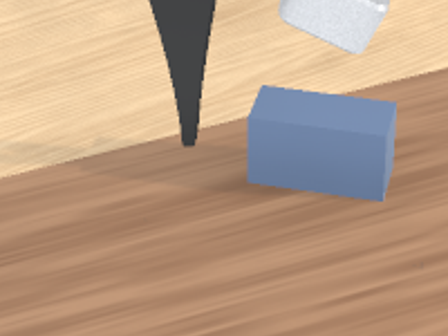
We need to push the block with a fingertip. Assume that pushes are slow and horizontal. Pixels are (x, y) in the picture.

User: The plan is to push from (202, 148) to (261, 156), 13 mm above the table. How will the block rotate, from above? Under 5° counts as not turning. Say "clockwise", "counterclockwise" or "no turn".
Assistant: counterclockwise
